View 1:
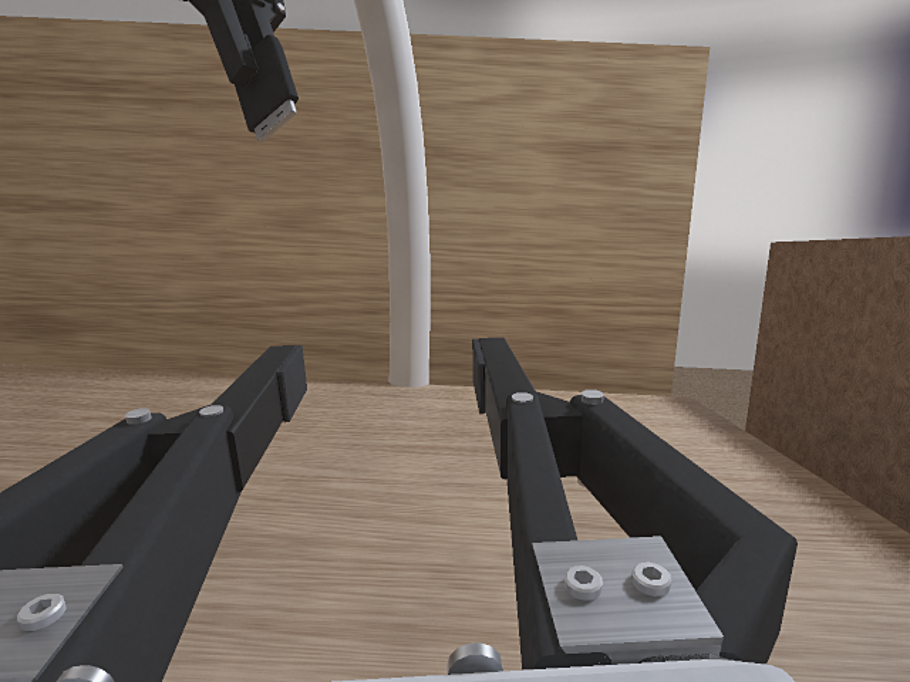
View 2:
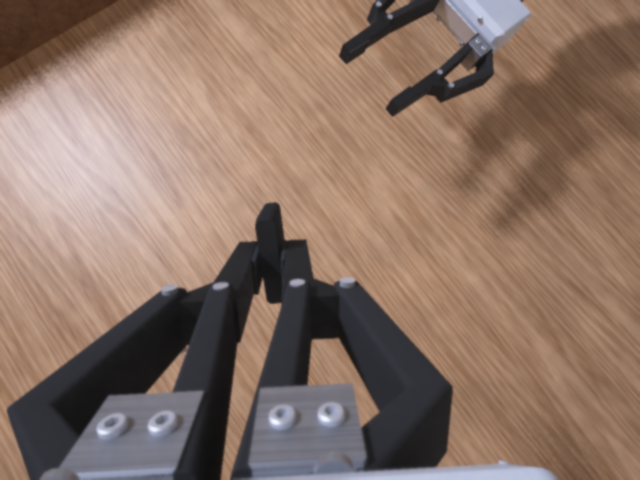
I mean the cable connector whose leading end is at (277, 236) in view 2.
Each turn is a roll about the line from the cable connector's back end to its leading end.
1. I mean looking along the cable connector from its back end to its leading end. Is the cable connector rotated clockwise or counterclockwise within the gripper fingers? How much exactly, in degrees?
Counterclockwise, 5°

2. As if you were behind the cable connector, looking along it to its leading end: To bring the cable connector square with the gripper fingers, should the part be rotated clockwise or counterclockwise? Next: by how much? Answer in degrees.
Clockwise, 5°
